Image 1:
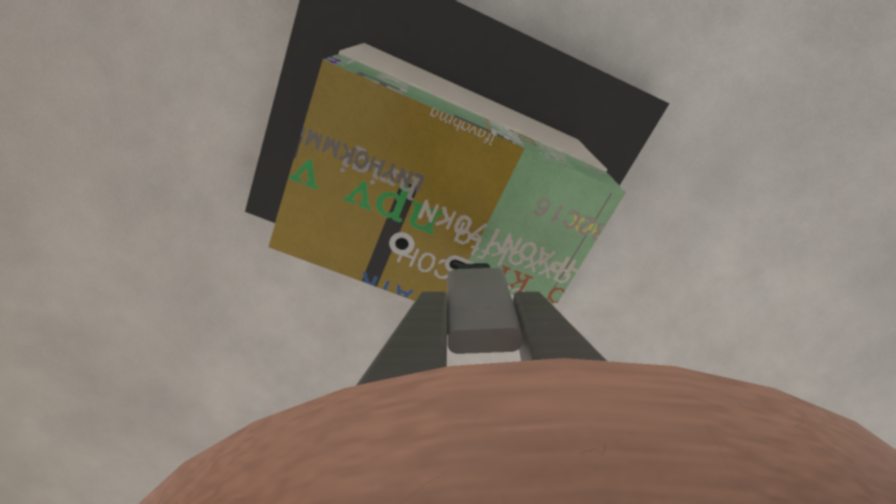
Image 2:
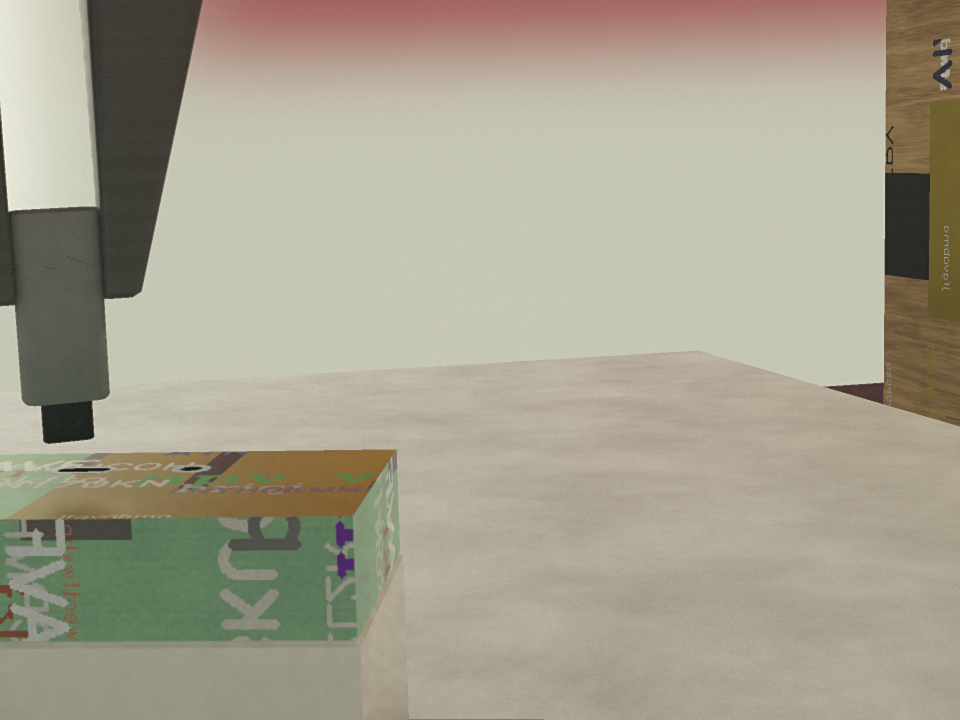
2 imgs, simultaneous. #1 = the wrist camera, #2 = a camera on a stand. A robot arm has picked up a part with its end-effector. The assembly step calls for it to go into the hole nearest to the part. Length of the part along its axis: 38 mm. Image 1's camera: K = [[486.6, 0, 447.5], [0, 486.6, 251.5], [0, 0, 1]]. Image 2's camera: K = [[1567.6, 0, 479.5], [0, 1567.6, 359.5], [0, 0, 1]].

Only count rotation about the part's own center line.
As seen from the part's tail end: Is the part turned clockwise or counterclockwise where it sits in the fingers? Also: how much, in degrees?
2.5° counterclockwise
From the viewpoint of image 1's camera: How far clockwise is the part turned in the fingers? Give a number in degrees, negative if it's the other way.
-2.5
